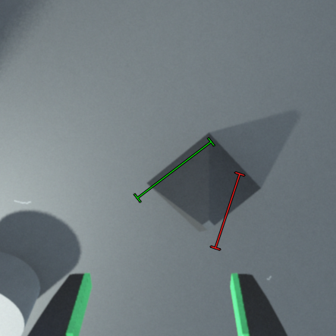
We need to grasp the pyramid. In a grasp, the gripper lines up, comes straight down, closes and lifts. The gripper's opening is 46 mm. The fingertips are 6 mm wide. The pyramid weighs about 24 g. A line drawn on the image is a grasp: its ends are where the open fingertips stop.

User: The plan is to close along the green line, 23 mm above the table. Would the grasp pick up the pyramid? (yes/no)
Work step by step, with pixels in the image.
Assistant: Open fingertips: (137, 198) and (211, 141)
Way in: clear.
Between the pads: nothing. They close 15 mm to the side of it.
Answer: no
